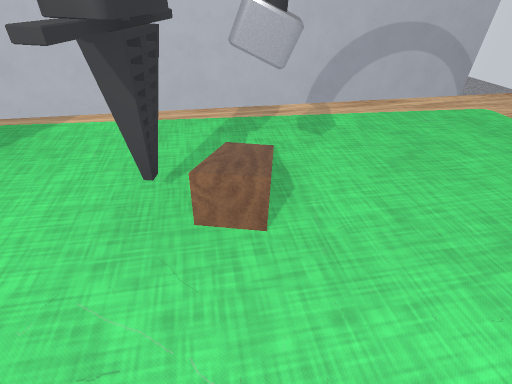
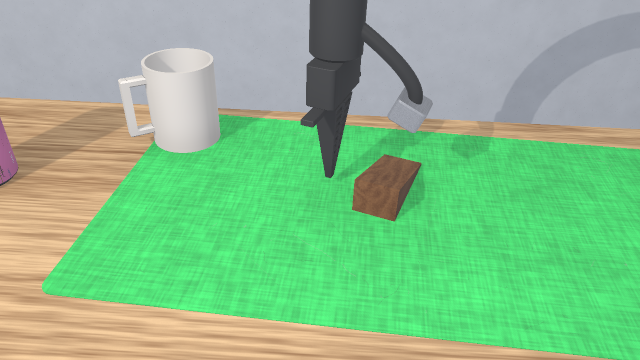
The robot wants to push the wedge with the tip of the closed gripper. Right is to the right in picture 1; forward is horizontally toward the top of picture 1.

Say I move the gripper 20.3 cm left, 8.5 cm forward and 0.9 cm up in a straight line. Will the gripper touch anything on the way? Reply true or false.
true
